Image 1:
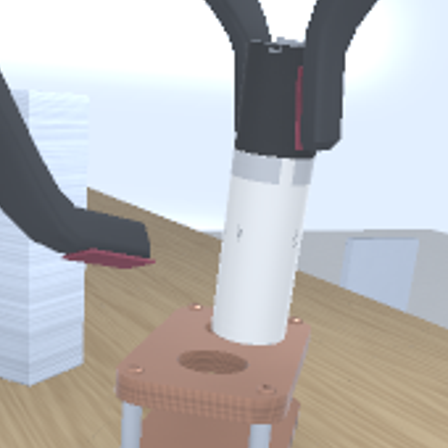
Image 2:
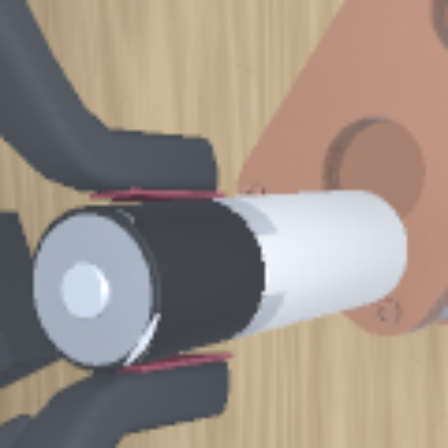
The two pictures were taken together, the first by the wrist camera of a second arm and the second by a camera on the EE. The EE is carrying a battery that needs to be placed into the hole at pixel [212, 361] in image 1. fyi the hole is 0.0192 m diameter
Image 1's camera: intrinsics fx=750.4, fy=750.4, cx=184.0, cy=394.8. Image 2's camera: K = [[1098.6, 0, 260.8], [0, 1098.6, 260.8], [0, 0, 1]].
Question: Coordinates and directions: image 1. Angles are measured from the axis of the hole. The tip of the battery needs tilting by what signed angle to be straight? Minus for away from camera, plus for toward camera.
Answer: +3°

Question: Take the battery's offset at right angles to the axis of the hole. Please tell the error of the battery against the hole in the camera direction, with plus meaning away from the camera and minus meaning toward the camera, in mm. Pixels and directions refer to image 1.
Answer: -9.6 mm

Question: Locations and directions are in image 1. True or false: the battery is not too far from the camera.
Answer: True

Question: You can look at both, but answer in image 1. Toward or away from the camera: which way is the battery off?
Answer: Toward the camera

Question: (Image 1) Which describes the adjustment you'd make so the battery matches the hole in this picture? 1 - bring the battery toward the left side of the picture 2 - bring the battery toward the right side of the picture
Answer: 1

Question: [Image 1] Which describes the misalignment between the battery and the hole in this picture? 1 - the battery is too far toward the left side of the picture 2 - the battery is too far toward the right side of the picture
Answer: 2

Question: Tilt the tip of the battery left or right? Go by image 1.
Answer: Right

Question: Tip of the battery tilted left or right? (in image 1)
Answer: Left
